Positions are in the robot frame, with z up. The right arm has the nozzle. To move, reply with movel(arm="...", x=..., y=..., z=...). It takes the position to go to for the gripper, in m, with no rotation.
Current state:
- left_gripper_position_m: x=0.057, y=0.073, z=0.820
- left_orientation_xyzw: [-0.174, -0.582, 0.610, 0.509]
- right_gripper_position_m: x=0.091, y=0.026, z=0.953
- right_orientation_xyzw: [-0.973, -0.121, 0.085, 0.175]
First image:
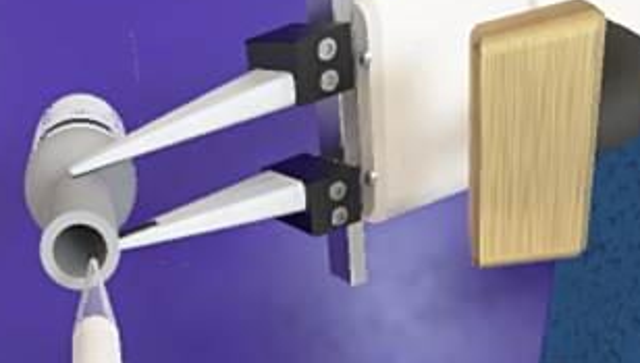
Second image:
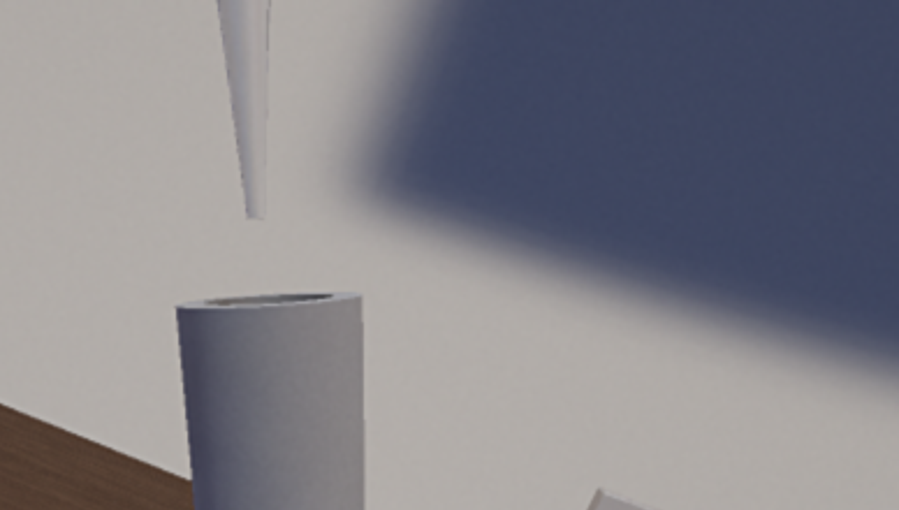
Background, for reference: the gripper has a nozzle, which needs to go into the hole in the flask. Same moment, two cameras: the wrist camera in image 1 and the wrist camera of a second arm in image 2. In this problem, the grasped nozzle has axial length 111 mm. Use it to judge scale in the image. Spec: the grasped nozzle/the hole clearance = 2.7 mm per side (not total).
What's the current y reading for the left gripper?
0.073 m
